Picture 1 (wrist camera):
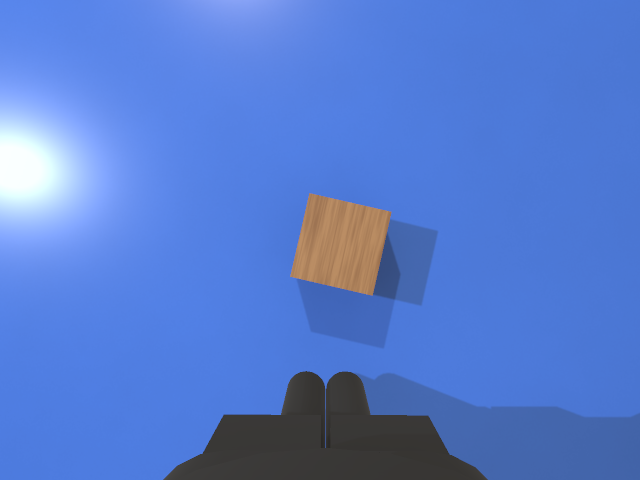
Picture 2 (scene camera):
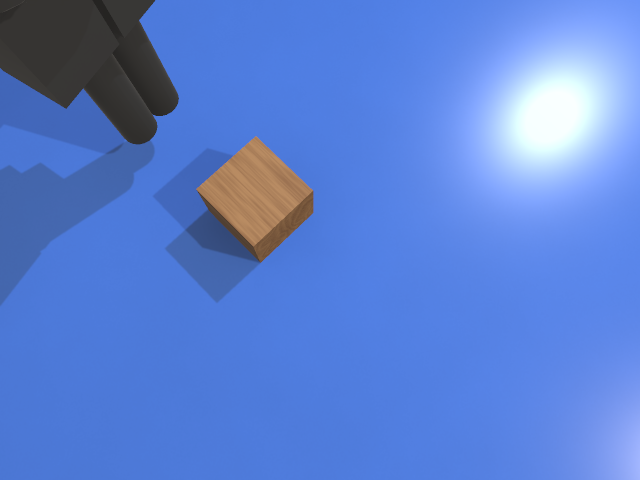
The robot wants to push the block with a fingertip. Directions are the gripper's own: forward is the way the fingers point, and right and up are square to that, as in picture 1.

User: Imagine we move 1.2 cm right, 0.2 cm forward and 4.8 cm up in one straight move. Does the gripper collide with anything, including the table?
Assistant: Yes.

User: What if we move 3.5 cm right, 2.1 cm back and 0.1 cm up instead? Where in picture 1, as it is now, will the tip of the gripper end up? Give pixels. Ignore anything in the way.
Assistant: (442, 411)

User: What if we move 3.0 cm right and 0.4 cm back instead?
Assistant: (415, 394)

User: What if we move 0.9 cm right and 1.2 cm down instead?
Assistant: (352, 425)

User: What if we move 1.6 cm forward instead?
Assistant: (325, 375)
